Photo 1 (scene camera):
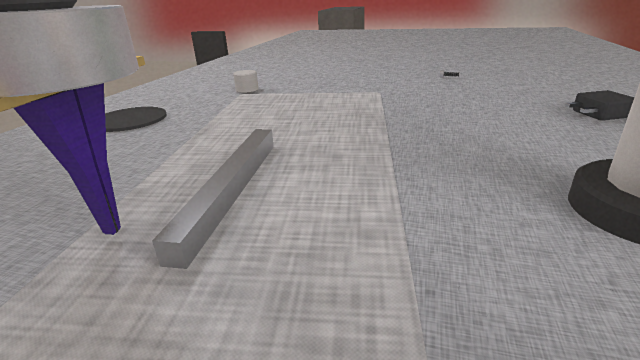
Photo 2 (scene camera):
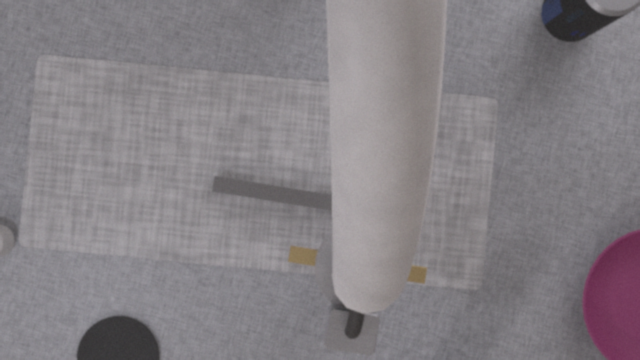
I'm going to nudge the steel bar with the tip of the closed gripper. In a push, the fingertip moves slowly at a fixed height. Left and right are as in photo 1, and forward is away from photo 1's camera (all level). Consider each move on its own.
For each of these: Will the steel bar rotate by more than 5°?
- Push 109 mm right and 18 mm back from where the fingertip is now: Yes.
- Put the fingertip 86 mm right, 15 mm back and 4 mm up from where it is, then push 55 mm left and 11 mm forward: Yes.
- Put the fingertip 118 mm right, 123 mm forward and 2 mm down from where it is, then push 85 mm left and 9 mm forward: Yes.
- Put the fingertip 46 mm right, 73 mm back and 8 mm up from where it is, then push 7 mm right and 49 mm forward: No.
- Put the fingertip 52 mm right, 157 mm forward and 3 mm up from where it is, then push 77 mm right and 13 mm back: Yes.
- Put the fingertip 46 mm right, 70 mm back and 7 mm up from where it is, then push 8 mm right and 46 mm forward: No.
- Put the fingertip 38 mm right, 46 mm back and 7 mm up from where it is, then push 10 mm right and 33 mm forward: No.
